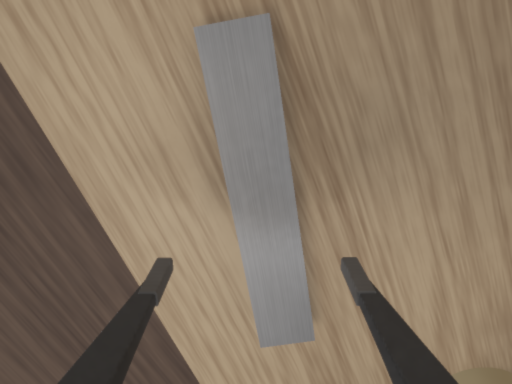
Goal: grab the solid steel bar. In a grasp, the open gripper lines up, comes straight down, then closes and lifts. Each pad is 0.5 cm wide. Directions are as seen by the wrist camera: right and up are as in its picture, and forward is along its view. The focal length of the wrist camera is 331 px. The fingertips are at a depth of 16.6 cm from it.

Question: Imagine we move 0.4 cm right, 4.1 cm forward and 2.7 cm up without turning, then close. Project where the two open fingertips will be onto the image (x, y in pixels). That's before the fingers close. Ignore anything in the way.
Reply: (197, 206) and (330, 206)

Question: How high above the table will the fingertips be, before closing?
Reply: 1.1 cm

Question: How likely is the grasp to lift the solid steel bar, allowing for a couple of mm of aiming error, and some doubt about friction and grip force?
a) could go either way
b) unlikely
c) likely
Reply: c
